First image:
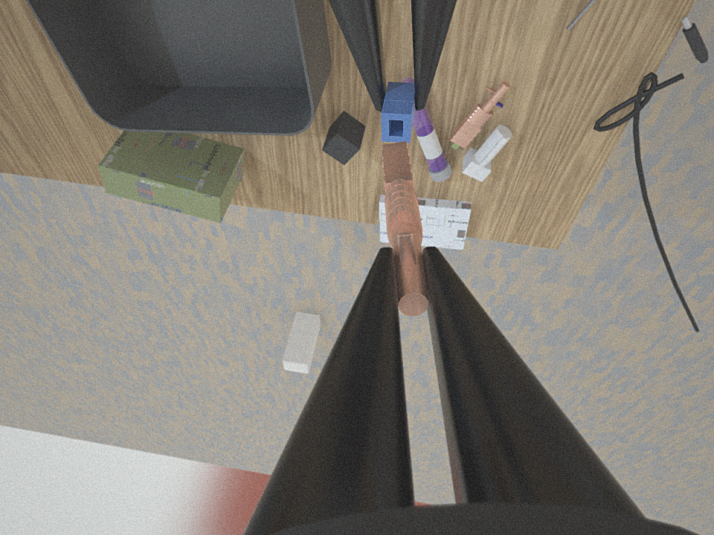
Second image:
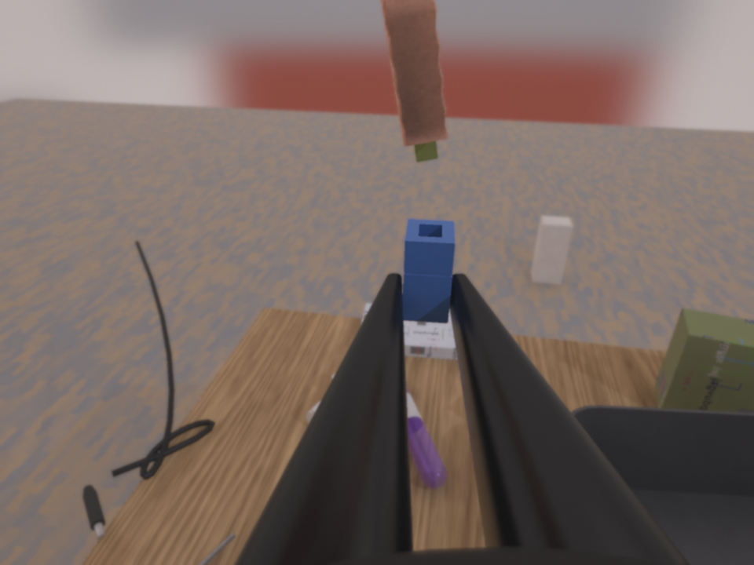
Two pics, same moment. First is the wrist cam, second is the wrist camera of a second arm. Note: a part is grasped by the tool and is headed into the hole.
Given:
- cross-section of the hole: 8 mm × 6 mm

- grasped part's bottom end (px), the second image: (425, 153)
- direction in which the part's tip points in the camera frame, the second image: [0.18, 0.73, 0.66]
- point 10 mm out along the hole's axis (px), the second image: (432, 193)
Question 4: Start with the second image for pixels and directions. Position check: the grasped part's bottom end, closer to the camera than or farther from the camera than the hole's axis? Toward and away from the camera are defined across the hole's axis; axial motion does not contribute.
closer
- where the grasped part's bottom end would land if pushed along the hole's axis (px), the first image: (401, 127)
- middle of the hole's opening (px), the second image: (430, 230)
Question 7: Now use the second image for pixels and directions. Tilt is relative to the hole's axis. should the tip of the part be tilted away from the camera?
no
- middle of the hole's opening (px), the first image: (395, 128)
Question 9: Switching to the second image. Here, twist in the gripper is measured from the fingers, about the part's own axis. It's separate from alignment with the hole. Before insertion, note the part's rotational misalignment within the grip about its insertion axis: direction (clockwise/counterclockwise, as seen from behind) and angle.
Counterclockwise, 7.5°
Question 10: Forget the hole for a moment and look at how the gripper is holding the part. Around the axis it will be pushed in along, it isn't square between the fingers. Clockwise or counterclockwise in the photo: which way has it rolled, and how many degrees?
counterclockwise, 7.5 degrees
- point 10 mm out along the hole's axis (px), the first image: (393, 143)
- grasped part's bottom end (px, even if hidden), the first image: (395, 157)
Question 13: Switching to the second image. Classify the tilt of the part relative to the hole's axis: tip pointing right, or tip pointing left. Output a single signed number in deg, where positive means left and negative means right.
-9.3
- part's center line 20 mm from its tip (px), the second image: (414, 69)
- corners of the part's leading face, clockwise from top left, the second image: (413, 148), (434, 145), (438, 159), (416, 162)
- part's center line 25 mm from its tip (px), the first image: (399, 189)
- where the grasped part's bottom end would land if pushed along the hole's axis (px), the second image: (421, 231)
